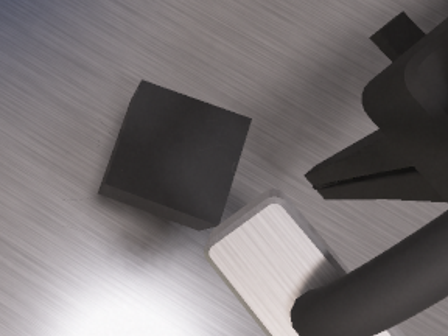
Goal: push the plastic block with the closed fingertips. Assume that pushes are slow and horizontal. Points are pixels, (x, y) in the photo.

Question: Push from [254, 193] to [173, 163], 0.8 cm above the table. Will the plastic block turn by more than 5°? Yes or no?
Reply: No
